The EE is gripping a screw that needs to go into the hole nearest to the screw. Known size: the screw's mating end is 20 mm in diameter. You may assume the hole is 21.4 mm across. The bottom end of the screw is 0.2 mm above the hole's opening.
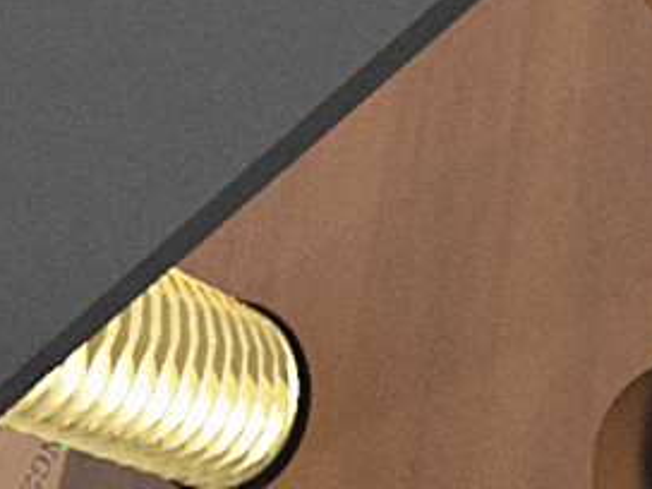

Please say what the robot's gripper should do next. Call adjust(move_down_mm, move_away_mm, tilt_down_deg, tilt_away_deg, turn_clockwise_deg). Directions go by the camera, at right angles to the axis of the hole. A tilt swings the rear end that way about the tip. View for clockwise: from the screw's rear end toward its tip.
adjust(0.1, -0.2, 0, 0, 0)
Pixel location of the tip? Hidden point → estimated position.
(223,396)
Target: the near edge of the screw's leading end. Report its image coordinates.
(290,423)
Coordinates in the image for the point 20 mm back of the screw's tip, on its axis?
(115,350)
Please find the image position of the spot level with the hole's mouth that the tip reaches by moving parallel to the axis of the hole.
(224,396)
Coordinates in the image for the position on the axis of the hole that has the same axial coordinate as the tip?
(223,397)
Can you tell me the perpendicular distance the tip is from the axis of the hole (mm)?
0.2 mm
